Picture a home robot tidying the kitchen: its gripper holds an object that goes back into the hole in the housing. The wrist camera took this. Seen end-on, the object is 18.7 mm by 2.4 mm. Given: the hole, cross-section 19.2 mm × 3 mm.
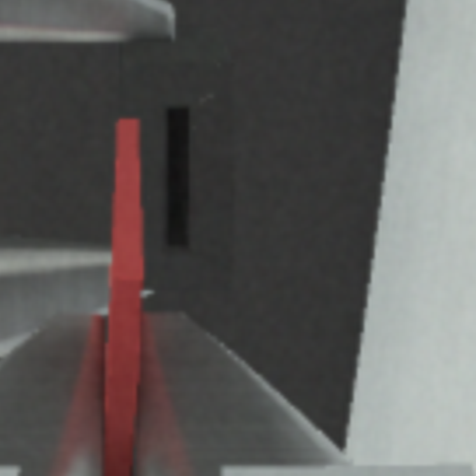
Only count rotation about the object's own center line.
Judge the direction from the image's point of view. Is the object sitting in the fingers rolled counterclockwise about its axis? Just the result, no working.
no
